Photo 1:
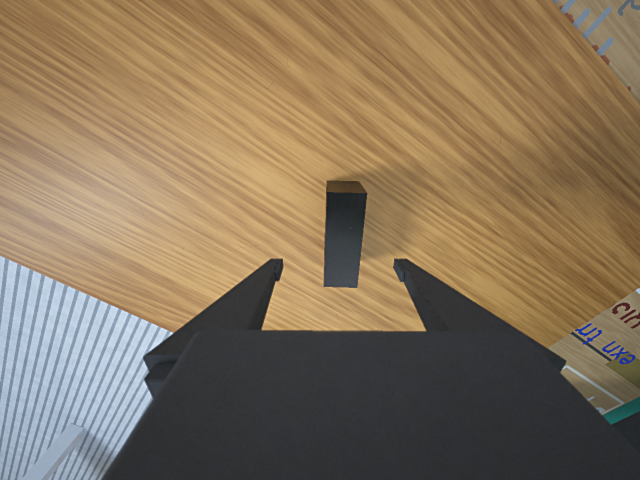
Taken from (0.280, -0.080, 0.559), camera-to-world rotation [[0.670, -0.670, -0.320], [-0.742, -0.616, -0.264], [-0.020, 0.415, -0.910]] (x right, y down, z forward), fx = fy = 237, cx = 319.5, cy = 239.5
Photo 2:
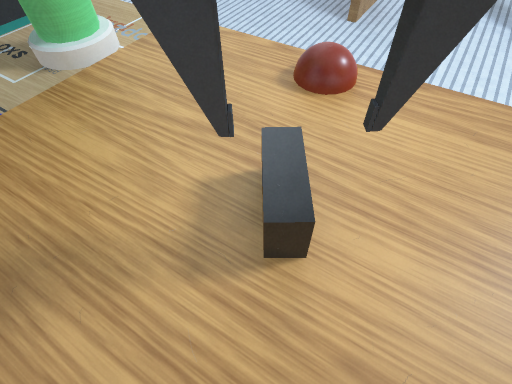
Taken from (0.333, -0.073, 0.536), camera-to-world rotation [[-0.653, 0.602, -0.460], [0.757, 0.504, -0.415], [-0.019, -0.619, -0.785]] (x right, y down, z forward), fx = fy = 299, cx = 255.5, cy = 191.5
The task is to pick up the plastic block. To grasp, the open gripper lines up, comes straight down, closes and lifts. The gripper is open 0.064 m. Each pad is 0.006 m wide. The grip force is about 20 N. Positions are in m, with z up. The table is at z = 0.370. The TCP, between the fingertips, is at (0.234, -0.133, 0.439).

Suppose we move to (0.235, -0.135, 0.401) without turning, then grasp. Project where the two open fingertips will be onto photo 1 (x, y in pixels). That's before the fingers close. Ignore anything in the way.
(294, 237) and (383, 237)

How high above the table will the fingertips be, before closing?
0.031 m

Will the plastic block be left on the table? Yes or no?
No
